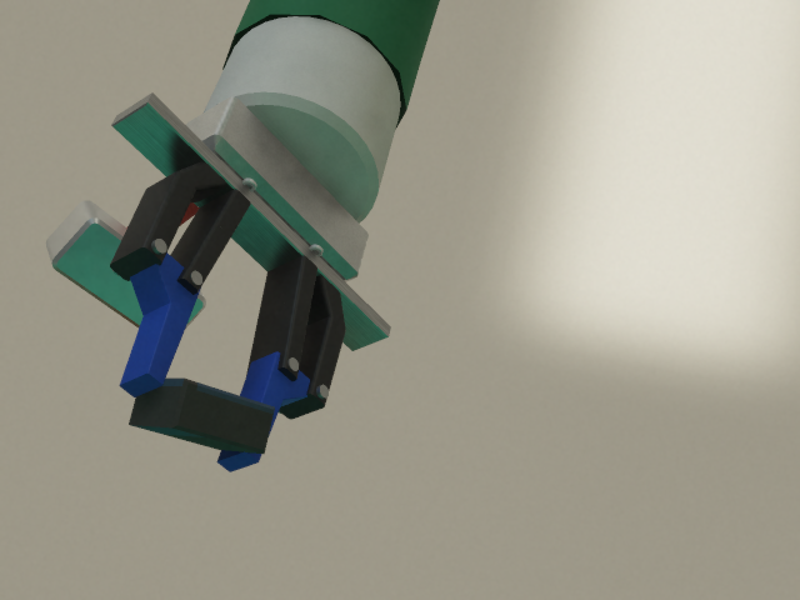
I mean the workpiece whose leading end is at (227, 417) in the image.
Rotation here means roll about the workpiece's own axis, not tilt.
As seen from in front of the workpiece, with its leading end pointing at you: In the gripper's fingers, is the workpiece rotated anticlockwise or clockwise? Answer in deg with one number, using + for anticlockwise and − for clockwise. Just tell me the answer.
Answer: 20
